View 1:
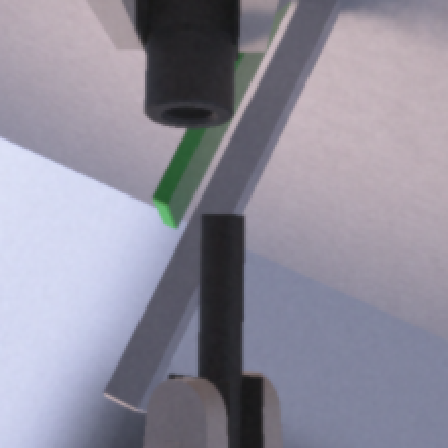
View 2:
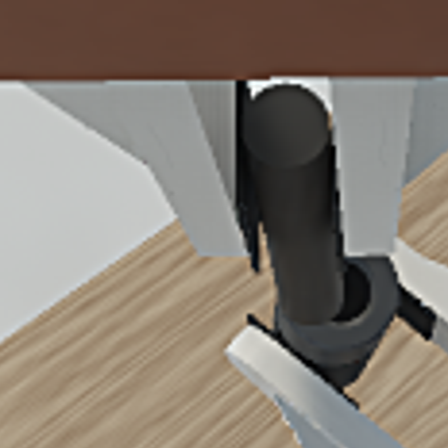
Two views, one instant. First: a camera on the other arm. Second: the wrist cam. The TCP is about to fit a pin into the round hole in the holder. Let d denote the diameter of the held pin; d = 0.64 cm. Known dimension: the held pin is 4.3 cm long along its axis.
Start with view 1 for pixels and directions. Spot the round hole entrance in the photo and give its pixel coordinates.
[189, 116]
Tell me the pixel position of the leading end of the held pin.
[223, 215]
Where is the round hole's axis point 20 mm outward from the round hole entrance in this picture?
[185, 252]
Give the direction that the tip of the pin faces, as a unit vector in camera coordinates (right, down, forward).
[0.02, -1.00, 0.08]
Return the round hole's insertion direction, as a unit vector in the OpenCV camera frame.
[0.01, -0.98, 0.21]
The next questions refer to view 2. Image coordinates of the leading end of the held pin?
[310, 294]
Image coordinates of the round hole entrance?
[339, 290]
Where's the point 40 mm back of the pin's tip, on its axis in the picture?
[287, 139]
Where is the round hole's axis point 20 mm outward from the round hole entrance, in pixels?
[354, 248]
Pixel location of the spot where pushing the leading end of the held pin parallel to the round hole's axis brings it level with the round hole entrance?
[303, 321]
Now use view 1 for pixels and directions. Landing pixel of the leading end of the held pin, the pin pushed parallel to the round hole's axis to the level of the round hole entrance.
[224, 118]
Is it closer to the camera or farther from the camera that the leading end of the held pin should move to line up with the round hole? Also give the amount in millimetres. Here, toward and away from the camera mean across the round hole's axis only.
closer, 0.5 mm
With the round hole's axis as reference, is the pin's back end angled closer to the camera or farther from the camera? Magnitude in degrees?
farther, 8°
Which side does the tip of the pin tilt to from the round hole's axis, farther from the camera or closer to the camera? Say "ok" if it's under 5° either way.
closer
